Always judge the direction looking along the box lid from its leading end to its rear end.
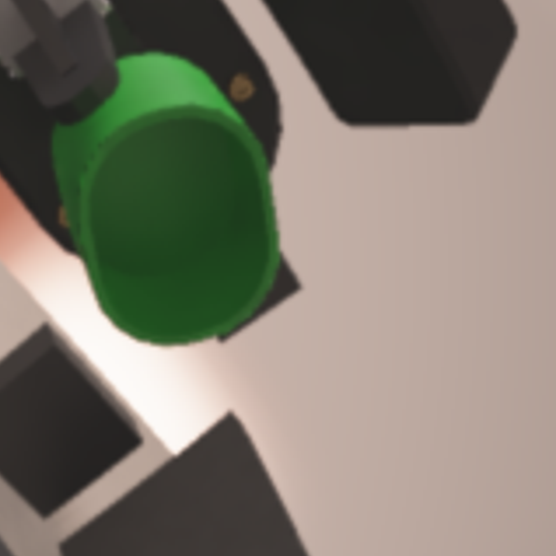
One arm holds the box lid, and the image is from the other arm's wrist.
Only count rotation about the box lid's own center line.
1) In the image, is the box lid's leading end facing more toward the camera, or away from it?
Toward

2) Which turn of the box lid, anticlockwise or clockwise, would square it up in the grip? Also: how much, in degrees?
23° anticlockwise
